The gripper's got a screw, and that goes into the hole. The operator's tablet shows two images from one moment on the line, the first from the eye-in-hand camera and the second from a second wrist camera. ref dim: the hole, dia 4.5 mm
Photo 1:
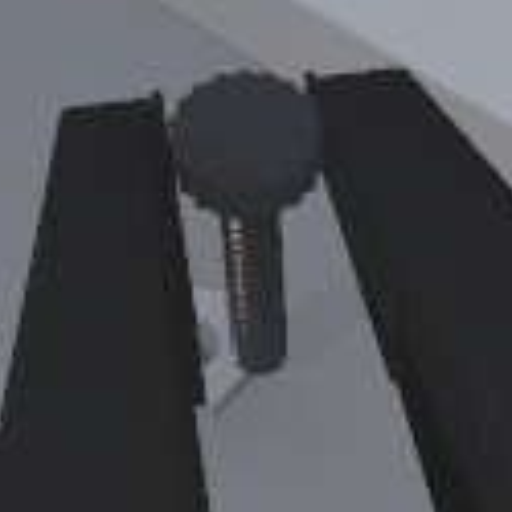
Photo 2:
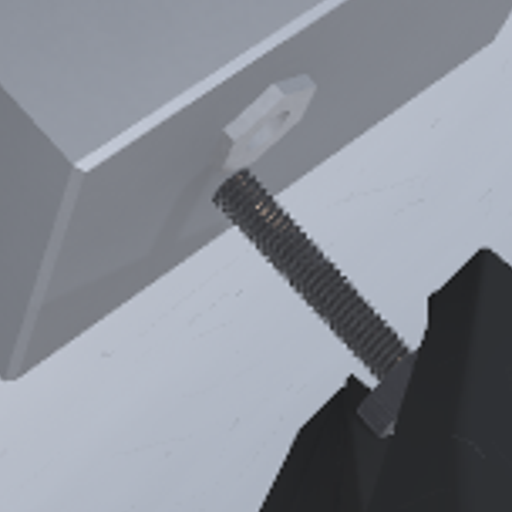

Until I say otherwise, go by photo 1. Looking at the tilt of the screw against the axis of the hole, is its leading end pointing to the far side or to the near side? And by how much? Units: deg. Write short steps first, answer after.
If it were straight, the screw would be seen about 34° from end-on
It's seen about 34° from end-on
Its back end leans 34 - 34 = 0°
Answer: 0 degrees
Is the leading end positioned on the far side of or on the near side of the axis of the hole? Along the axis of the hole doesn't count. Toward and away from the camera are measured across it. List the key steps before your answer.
Photo 1: leading end at (259, 351), hole at (188, 343)
Photo 2: leading end at (229, 184), hole at (268, 130)
Let g be the gap along the axis, d the offset away from photo 1's camera, and s the offset to the right in photo 1
s ≈ 4.9 mm
In photo 1 it looks -1.1 mm out along the axis: 0.56 g + 0.83 d - 0.03 s = -1.1
In photo 2 it looks 1.1 mm out along the axis: 0.97 g + 0.23 d + 0.06 s = 1.1
Solving: g = 1.3 mm, d = -2.0 mm
Answer: Near side
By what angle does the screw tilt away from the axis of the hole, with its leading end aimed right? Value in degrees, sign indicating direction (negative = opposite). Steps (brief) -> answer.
Leading end at (259, 351)
20 mm back along its center line: (247, 164)
If it were straight, that would be at (247, 164)
The difference has a component of 0.0 px left
At about 15.92 px/mm, that's 0.0 / 15.92 = 0.0 mm
Its back end leans asin(0.0 / 20) = 0° that way
Answer: 0
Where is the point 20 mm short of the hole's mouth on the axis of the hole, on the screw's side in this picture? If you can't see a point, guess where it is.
(169, 158)
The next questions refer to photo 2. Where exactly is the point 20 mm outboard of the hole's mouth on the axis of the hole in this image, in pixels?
(434, 311)
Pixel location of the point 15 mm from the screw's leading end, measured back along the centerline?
(354, 321)
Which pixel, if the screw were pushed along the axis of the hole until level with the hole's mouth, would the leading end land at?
(219, 172)
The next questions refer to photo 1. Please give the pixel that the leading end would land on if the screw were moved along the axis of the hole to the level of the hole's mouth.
(260, 363)
